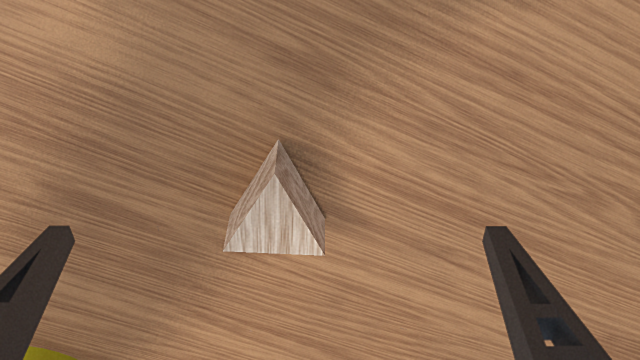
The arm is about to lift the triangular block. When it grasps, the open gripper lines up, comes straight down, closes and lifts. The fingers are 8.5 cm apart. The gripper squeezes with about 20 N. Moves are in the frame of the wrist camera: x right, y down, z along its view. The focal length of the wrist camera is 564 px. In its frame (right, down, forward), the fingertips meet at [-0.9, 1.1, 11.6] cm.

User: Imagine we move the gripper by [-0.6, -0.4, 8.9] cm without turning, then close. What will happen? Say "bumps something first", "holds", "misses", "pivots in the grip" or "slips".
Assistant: misses

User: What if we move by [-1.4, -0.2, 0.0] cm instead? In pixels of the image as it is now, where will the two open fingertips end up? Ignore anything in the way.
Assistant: [3, 223] and [414, 223]
